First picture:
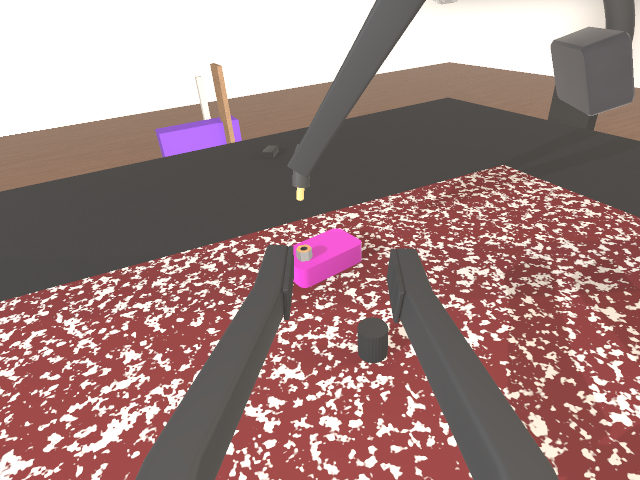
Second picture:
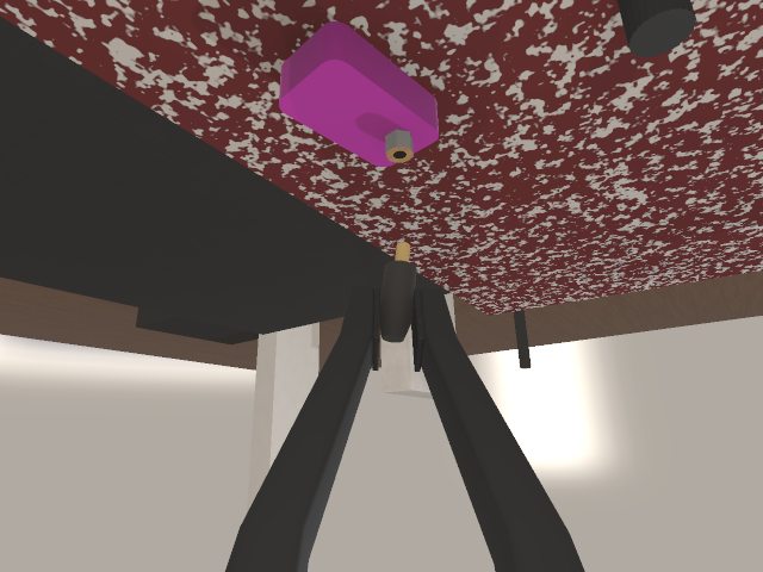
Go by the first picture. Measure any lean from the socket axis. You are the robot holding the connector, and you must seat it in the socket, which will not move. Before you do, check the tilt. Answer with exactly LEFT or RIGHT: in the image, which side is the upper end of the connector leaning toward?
RIGHT

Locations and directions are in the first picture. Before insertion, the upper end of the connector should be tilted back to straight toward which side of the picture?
Left

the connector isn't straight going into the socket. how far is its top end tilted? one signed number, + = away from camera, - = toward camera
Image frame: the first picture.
+6°

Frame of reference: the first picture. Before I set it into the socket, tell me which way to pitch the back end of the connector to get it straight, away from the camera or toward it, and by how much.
Toward the camera by 6°
